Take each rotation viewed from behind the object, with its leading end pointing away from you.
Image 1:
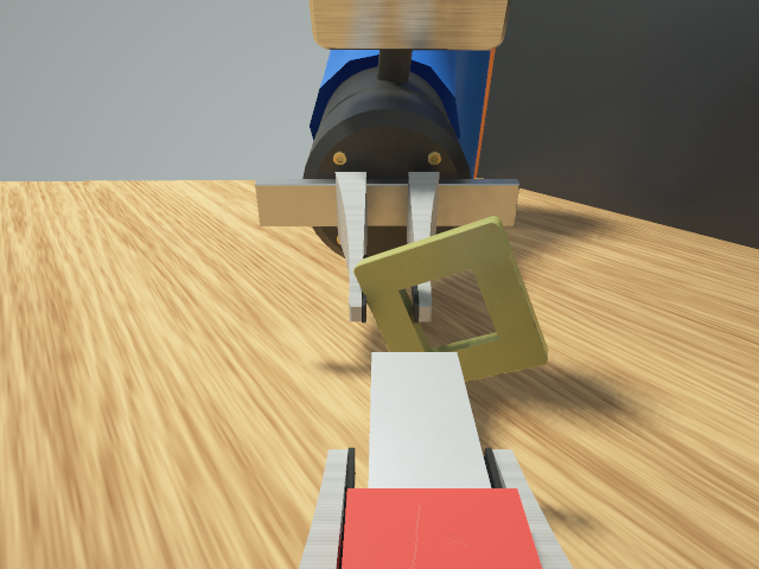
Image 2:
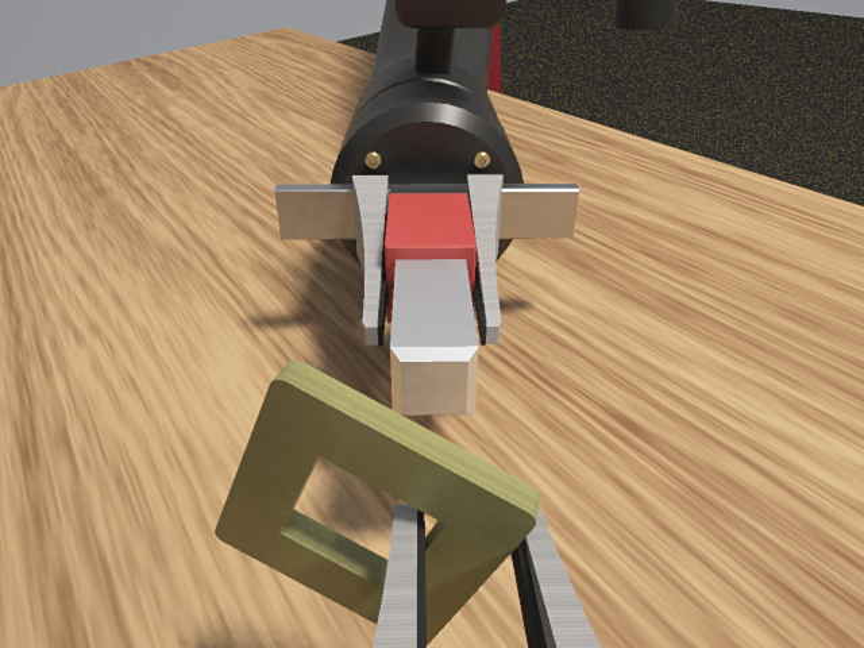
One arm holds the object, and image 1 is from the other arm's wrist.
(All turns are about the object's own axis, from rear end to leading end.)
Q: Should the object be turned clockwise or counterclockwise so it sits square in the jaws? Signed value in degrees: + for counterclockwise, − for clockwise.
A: +24
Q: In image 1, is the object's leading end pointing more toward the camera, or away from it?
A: Toward
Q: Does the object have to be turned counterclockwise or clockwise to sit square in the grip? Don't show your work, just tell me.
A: Counterclockwise
